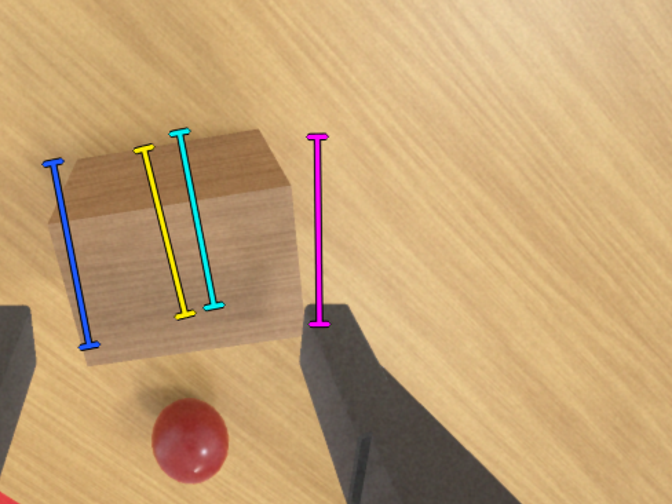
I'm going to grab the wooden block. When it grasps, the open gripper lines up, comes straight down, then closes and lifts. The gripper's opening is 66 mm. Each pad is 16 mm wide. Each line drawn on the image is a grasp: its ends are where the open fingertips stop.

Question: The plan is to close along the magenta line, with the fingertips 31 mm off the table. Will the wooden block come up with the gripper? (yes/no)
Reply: no
